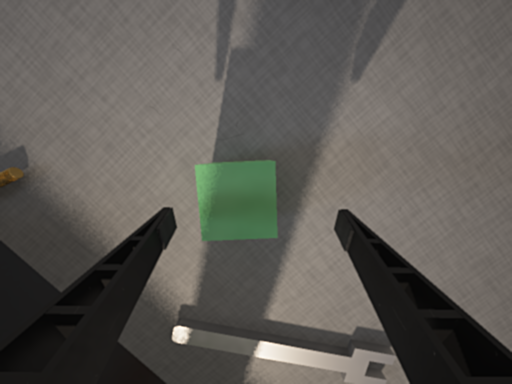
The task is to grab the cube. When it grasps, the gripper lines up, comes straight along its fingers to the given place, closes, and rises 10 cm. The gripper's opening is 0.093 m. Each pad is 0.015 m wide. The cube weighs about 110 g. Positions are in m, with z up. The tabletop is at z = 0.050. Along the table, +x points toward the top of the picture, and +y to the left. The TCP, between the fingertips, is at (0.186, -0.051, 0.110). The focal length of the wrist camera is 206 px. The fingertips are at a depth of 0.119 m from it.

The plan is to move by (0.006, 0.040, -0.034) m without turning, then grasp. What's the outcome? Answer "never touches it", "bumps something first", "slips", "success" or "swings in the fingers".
bumps something first

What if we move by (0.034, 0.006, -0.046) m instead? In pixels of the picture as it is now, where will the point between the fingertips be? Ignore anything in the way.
(247, 158)

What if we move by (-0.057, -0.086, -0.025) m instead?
(371, 282)

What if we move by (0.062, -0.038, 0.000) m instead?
(327, 105)

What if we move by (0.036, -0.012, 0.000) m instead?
(276, 155)

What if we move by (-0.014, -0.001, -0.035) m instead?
(256, 222)

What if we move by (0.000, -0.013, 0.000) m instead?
(278, 218)

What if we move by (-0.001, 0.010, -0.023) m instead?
(241, 210)

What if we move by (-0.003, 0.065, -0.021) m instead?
(159, 213)
